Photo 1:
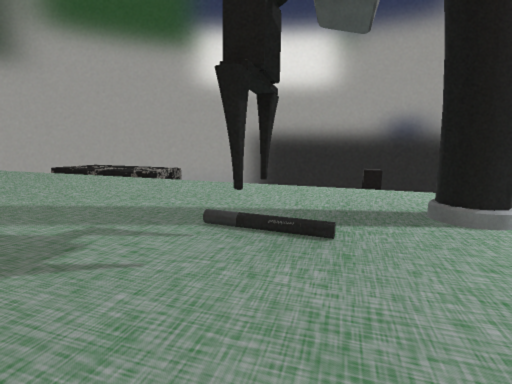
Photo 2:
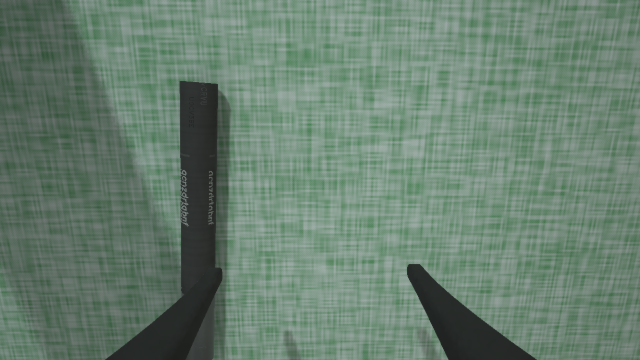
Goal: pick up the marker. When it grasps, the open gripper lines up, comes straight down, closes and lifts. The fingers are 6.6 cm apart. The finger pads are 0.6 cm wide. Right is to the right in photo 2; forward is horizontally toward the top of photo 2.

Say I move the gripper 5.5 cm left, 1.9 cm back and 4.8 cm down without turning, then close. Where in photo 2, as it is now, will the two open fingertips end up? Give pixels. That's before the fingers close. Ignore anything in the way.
(135, 262) and (270, 260)

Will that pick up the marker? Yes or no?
Yes
